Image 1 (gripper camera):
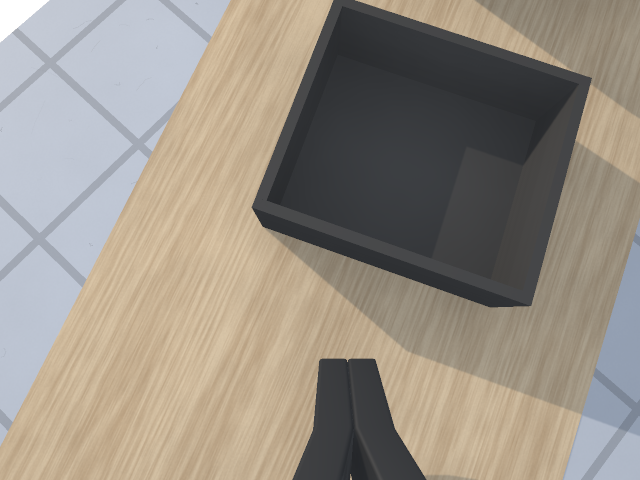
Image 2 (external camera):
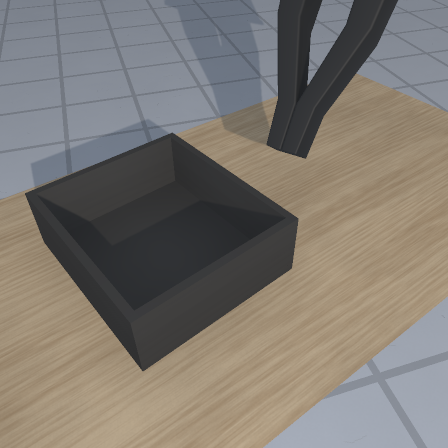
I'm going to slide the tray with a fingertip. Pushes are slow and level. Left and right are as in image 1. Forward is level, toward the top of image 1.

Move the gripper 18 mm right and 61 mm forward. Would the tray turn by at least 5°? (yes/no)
no

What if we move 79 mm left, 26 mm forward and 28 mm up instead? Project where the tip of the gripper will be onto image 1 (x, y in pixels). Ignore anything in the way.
[74, 305]
